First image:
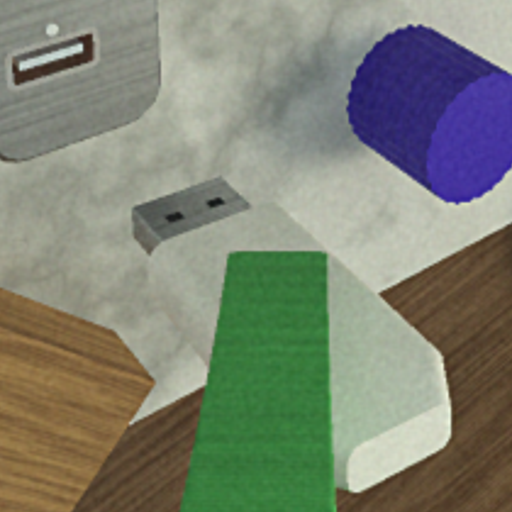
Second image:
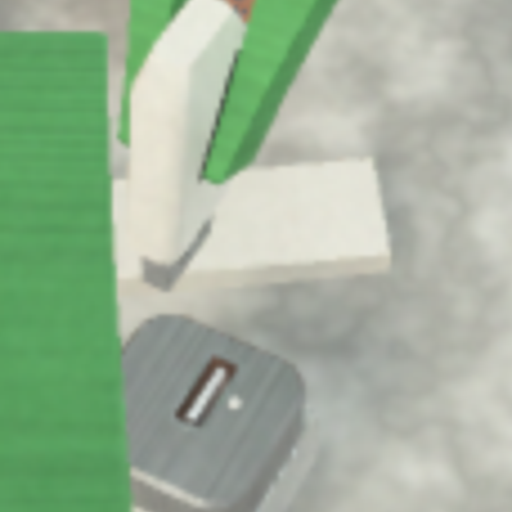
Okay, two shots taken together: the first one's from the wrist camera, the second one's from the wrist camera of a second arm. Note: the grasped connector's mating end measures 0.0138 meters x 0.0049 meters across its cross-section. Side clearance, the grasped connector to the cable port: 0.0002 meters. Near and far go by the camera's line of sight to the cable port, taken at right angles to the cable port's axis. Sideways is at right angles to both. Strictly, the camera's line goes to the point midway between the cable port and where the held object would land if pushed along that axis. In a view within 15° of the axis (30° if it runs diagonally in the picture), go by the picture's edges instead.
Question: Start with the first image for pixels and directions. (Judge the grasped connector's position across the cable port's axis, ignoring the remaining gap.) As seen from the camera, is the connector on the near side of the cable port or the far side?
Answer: far

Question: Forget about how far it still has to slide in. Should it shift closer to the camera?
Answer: Yes

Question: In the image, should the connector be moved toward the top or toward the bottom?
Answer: Top

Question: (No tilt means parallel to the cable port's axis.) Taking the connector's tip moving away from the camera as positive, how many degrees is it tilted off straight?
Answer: 5°

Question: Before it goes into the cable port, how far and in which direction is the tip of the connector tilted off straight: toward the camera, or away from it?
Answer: 5° away from the camera

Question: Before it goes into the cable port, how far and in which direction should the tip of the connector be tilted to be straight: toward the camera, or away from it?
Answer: 5° toward the camera
